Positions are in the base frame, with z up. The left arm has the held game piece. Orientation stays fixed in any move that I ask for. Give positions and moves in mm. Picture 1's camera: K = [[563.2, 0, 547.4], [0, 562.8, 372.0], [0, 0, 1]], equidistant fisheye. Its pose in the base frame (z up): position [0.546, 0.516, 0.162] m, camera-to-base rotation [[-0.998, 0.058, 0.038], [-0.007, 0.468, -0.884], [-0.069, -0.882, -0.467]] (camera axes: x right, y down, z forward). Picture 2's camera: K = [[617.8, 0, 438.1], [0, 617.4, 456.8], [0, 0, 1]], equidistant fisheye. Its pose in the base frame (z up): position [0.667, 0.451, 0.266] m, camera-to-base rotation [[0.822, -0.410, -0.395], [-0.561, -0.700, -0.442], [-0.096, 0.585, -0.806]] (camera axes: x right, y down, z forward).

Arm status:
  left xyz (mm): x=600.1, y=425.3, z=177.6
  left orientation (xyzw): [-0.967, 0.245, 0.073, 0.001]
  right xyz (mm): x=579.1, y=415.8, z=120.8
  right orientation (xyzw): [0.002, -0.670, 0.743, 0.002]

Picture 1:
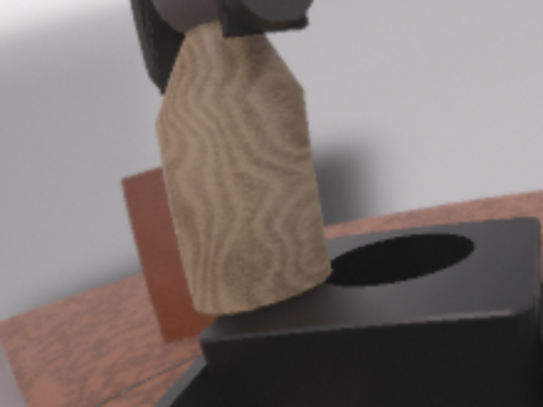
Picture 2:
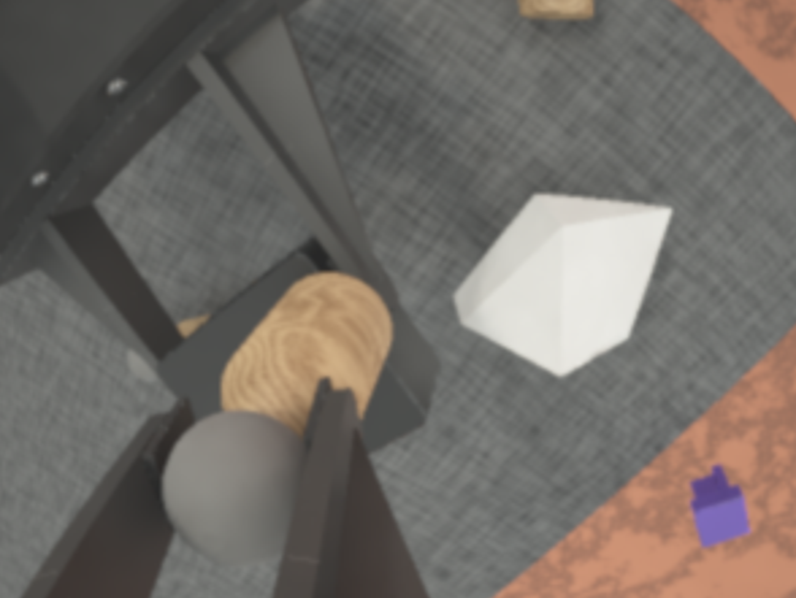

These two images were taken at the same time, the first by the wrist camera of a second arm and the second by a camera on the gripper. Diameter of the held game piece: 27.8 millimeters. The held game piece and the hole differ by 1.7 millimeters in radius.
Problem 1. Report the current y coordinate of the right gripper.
415.8
